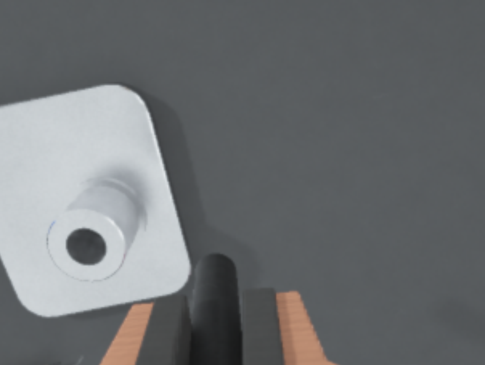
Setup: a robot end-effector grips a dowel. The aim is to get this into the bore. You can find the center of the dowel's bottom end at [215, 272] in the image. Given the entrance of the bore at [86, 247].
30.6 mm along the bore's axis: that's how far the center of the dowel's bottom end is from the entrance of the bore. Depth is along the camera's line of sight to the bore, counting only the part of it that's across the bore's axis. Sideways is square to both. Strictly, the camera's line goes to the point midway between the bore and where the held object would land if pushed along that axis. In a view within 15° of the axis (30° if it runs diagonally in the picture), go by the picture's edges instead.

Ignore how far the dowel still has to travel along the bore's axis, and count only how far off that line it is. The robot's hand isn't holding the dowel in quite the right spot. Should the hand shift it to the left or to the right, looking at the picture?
It should shift it to the left.

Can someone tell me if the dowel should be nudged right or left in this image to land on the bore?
It should be nudged left.

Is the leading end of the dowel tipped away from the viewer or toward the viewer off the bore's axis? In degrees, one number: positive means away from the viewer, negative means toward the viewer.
0

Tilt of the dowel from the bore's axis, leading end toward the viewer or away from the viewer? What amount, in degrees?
0°

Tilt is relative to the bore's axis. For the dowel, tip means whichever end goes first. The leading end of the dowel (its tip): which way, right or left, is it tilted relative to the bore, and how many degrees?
Left, 3°

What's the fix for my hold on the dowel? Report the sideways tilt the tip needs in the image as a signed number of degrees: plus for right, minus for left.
3°

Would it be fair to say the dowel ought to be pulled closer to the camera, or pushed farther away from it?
pushed

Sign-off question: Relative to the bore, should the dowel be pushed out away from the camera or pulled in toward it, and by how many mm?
Out away from the camera, 20 mm

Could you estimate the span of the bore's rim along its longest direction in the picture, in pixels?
42

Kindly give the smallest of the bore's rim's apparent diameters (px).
36

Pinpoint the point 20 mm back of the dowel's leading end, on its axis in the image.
[216, 314]

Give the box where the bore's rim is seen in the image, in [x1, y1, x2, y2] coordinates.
[65, 227, 106, 265]

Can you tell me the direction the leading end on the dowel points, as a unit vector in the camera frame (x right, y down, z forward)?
[-0.09, -0.46, 0.88]

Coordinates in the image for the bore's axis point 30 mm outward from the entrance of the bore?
[54, 294]

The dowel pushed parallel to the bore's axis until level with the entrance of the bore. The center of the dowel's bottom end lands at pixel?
[219, 227]

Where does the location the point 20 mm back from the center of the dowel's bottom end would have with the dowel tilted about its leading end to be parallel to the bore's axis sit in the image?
[212, 313]
